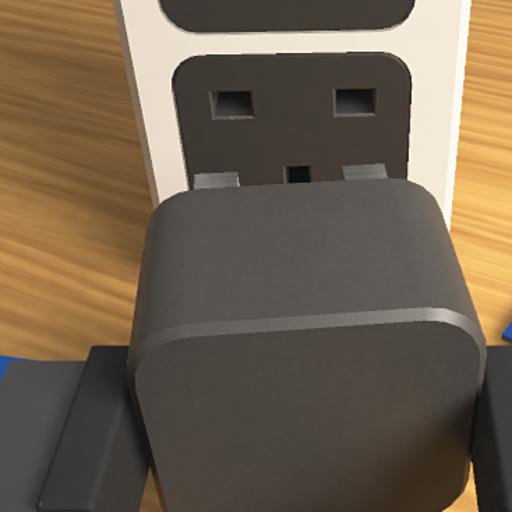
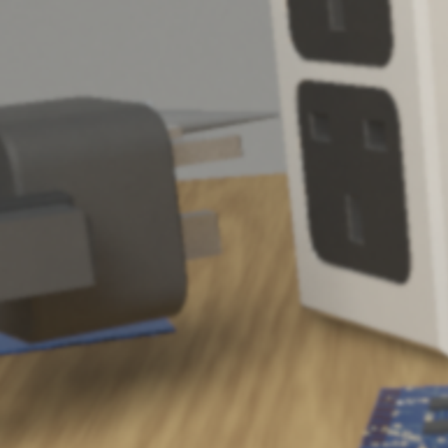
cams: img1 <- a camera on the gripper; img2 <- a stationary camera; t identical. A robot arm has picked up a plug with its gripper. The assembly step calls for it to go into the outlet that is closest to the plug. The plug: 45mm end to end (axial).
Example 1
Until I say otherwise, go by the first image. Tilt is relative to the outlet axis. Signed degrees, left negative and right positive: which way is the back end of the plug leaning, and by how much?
+3°
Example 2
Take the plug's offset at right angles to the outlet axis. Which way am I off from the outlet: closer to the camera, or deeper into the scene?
Closer to the camera.
